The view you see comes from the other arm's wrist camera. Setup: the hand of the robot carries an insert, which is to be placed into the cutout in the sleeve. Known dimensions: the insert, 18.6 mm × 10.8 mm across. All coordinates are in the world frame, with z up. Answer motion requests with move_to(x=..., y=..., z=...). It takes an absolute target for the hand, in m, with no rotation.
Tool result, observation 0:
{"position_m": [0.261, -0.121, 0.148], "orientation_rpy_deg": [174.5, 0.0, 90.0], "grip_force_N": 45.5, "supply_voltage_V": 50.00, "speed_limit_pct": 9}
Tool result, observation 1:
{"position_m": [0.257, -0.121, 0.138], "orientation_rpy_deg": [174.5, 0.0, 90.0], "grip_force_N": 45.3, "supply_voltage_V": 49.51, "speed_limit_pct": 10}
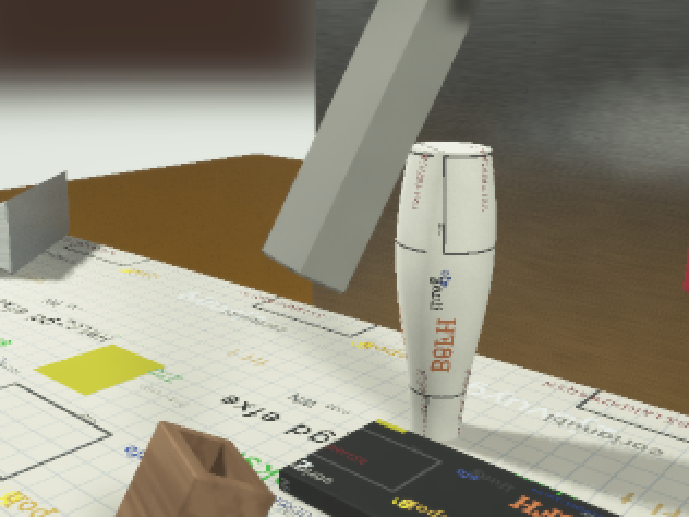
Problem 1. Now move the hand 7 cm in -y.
move_to(x=0.257, y=-0.191, z=0.138)
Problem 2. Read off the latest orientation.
[174.5, 0.0, 90.0]
